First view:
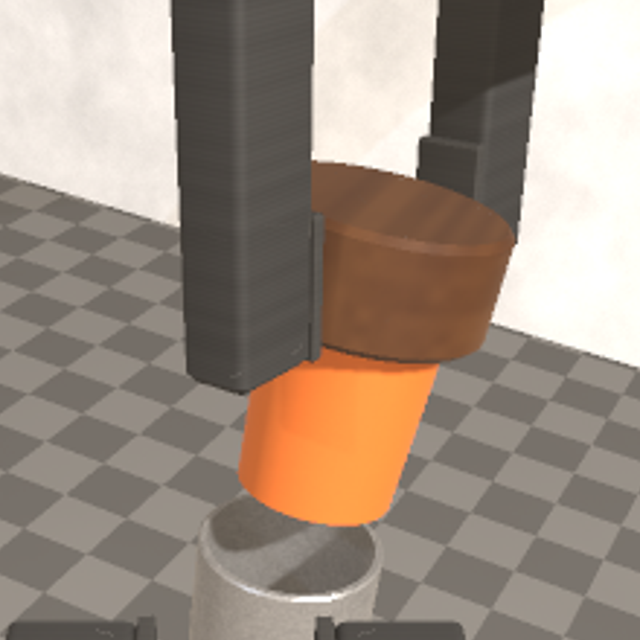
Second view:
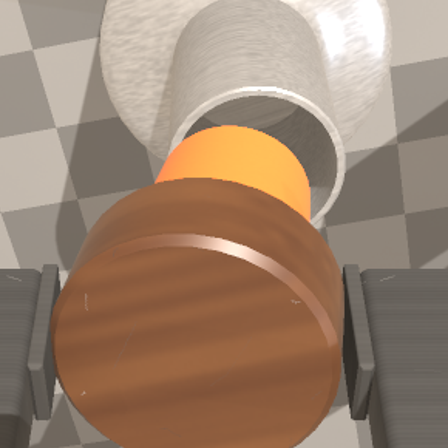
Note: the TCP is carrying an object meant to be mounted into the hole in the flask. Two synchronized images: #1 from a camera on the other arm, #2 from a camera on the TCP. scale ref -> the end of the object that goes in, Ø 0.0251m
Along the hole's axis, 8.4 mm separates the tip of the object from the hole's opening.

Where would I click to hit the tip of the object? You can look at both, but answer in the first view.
[314, 485]

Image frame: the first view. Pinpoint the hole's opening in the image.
[291, 541]

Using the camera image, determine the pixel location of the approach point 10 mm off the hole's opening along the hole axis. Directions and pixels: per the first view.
[299, 485]

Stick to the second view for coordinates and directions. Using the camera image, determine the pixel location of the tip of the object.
[233, 196]

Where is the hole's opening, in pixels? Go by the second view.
[256, 170]

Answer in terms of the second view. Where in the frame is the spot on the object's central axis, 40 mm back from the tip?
[193, 356]

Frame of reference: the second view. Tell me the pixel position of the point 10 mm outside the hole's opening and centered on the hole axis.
[259, 202]

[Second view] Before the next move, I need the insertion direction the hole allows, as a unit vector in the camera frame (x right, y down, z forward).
[0.00, -0.57, 0.82]

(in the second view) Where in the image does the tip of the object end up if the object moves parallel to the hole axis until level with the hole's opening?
[232, 170]

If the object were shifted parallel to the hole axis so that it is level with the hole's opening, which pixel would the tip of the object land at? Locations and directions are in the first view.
[306, 531]

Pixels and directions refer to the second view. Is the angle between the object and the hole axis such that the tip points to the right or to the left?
right

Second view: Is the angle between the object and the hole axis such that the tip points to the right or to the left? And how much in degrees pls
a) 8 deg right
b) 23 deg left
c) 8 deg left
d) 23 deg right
a

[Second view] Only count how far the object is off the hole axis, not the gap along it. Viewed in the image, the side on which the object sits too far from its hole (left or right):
Left

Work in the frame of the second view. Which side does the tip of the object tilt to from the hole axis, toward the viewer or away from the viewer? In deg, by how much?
away, 1 deg
